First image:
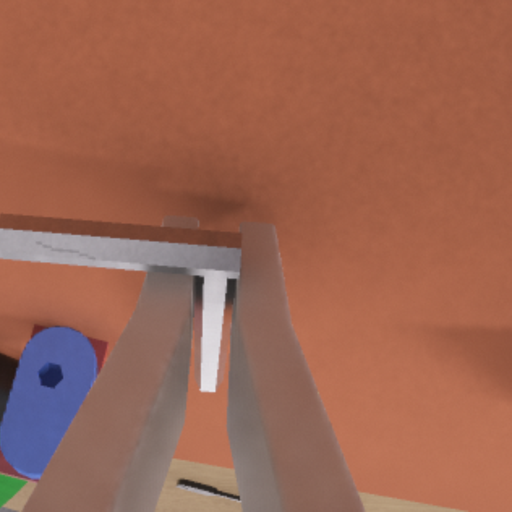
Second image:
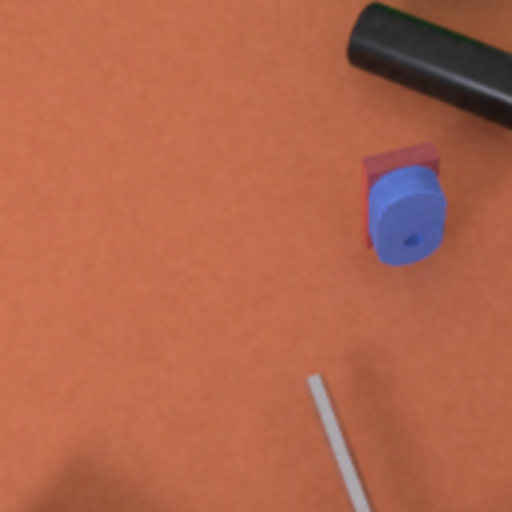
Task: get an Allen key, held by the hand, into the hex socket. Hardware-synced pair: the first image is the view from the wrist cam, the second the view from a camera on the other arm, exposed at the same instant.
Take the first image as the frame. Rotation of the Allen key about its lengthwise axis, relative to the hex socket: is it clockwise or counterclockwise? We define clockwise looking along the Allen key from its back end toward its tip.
Counterclockwise
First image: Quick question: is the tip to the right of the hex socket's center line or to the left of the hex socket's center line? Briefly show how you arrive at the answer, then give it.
Tip at (208, 378), hex socket at (50, 375)
Gap along the axis ≈ 31.8 mm
Pushed straight in, it lands at (200, 404)
Its miss has a component of 150.3 px right
Scale that way ≈ 4.14 px/mm
Offset = 150.3 / 4.14 = 36.3 mm
So: Right
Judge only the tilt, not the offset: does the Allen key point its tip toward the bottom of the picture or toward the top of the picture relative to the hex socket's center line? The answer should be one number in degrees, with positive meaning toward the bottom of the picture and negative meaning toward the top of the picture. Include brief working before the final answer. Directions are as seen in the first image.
Tip at (208, 378)
50 mm back along its center line: (212, 318)
If it were straight, that would be at (227, 318)
The difference has a component of 0.2 px toward the bottom of the picture
At about 6.13 px/mm, that's 0.2 / 6.13 = 0.0 mm
Its back end leans asin(0.0 / 50) = 0° that way
So: 0
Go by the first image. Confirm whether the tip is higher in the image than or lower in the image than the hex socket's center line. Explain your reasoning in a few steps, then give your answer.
Tip at (208, 378), hex socket at (50, 375)
Gap along the axis ≈ 31.8 mm
Pushed straight in, it lands at (200, 404)
Its miss has a component of 29.8 px toward the bottom of the picture
Scale that way ≈ 4.28 px/mm
Offset = 29.8 / 4.28 = 7.0 mm
So: Lower
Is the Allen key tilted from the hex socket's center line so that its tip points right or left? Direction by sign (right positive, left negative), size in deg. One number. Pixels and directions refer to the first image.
3
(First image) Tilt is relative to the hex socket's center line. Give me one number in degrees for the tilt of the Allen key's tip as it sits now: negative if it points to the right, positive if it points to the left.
-3°
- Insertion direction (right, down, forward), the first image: [0.00, 0.47, 0.88]
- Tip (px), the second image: (314, 378)
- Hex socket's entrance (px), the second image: (414, 240)
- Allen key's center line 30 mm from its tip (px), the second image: (352, 481)
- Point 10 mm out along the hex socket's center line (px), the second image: (425, 270)
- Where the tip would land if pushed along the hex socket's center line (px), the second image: (283, 276)
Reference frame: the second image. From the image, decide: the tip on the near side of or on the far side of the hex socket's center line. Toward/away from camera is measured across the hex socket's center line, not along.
Near side
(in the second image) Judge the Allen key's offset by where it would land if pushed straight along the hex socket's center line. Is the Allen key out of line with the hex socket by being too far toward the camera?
Yes
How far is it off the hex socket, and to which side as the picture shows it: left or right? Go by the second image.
36.8 mm to the left
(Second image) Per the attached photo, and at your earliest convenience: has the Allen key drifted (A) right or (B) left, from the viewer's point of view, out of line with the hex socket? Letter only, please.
B
